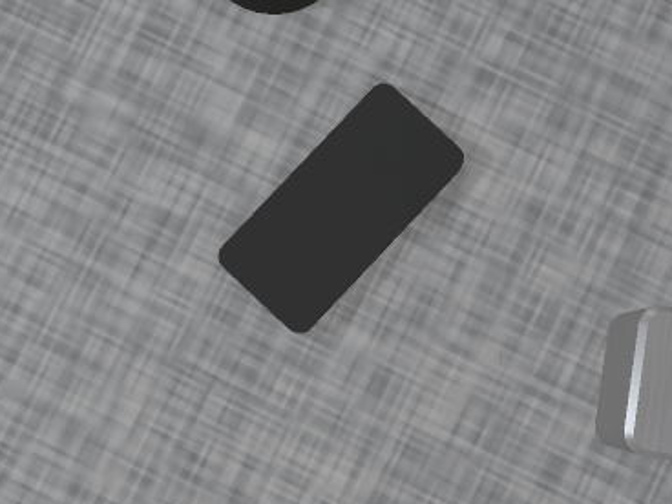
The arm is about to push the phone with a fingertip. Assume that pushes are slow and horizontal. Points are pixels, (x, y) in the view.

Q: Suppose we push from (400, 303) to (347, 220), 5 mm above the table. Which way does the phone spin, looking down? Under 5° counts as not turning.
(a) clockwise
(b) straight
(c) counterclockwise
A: b
